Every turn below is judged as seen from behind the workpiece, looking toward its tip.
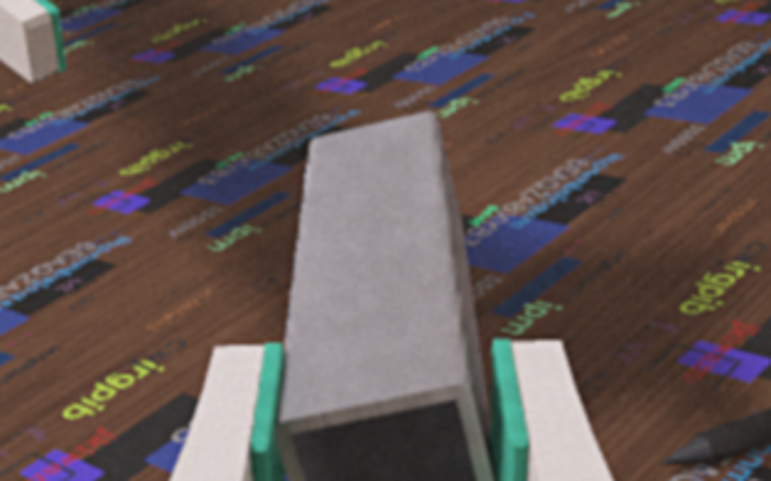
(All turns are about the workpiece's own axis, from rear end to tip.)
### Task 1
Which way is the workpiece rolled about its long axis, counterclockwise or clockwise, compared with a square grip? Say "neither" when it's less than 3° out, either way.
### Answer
counterclockwise
